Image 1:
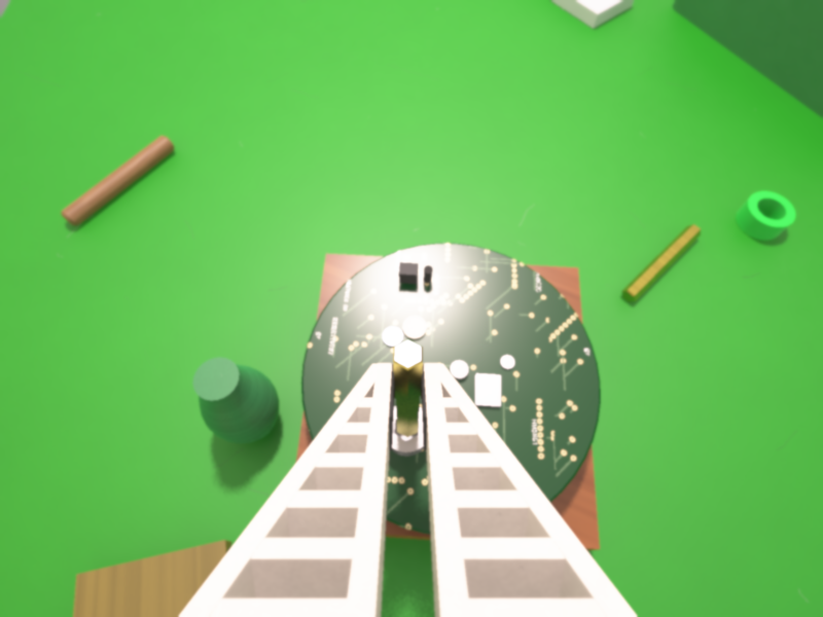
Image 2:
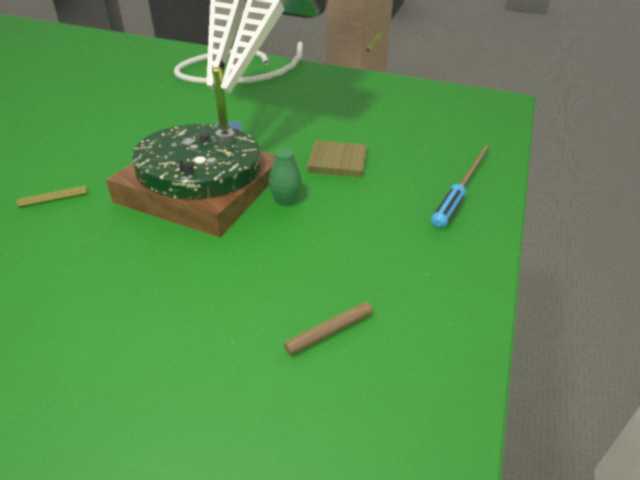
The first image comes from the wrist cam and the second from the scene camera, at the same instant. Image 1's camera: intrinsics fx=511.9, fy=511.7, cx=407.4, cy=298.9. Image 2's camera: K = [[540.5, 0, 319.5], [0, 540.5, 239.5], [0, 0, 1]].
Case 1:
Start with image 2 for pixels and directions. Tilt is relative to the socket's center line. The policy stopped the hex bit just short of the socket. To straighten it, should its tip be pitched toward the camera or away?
Its tip should be pitched toward the camera.

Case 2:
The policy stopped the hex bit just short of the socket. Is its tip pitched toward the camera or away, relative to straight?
Its tip is pitched away from the camera.

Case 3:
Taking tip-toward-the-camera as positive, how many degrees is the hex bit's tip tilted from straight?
-6 degrees

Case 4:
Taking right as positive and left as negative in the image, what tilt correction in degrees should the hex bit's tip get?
-4°

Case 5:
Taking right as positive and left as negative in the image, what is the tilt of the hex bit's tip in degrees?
4°

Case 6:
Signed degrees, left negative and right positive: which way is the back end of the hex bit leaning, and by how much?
-4°
